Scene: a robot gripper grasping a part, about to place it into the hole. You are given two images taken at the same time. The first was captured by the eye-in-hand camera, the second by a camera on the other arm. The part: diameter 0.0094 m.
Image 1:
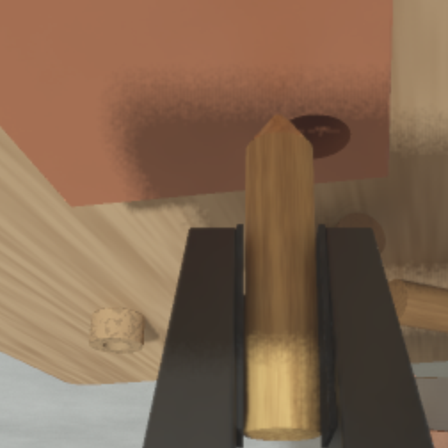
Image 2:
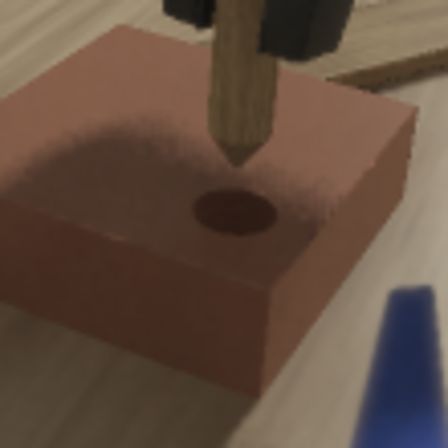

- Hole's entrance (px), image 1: (312, 138)
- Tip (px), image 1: (279, 118)
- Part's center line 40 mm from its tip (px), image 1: (281, 393)
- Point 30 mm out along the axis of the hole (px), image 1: (319, 320)
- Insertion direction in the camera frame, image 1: [0.00, -0.93, 0.36]
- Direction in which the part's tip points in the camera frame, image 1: [0.01, -0.93, 0.36]
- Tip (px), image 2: (236, 164)
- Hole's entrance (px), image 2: (234, 211)
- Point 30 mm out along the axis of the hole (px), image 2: (254, 8)
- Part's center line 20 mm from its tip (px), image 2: (247, 35)
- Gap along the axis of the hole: 2 mm
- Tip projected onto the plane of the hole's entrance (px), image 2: (235, 176)
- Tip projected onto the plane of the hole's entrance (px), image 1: (278, 106)
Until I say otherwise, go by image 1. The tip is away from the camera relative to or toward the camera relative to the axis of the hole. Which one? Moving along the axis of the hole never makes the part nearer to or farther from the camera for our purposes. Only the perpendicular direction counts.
Toward
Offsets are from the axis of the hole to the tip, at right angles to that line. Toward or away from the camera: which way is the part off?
Toward the camera
